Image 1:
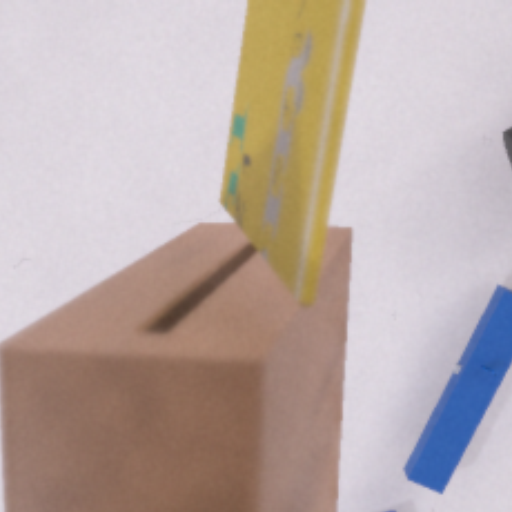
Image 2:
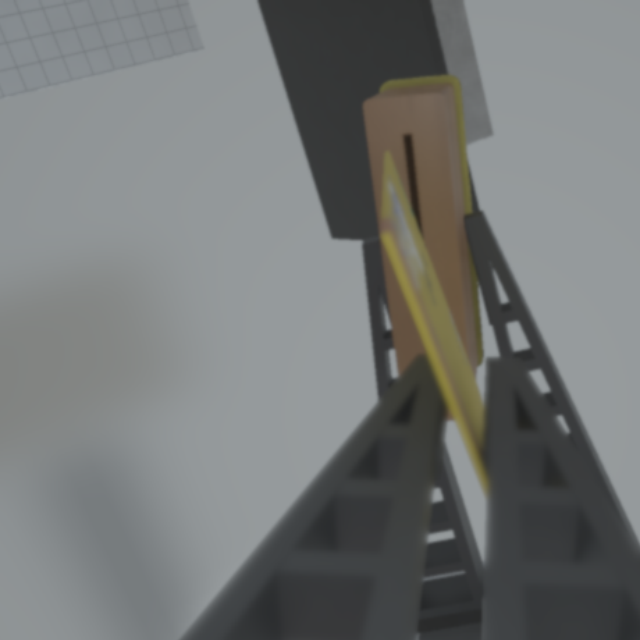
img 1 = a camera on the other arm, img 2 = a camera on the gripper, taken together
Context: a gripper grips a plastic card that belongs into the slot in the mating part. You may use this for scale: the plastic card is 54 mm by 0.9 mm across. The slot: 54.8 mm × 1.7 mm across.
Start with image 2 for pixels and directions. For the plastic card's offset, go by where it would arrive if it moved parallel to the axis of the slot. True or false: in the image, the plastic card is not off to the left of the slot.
True
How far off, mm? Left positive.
-3.0 mm
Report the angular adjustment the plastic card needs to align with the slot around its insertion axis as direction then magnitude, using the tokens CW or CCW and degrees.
CW 15
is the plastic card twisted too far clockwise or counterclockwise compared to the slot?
counterclockwise
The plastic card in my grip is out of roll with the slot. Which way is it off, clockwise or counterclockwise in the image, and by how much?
Counterclockwise, by 15°.
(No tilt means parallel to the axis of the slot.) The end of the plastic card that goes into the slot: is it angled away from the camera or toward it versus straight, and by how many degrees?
Away from the camera, 4°
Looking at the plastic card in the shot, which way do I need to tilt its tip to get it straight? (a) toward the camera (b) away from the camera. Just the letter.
a
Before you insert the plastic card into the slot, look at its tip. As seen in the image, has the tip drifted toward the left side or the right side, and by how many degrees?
The left side, 6 degrees
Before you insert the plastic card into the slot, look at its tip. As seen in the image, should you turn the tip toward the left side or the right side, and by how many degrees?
The right side, 6 degrees
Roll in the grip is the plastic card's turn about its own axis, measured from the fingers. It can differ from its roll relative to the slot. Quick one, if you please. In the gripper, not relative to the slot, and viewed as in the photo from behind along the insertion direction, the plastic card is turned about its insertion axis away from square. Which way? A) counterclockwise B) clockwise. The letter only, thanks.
A
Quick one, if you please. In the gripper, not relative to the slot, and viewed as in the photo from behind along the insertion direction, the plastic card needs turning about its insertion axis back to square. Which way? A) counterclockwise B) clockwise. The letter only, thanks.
B
